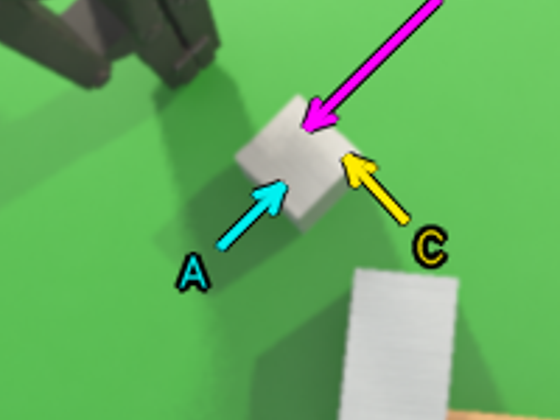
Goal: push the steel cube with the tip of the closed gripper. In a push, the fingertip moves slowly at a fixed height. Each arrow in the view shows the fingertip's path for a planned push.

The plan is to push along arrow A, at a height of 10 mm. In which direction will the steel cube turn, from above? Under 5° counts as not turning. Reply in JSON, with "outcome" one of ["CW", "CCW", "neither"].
{"outcome": "neither"}
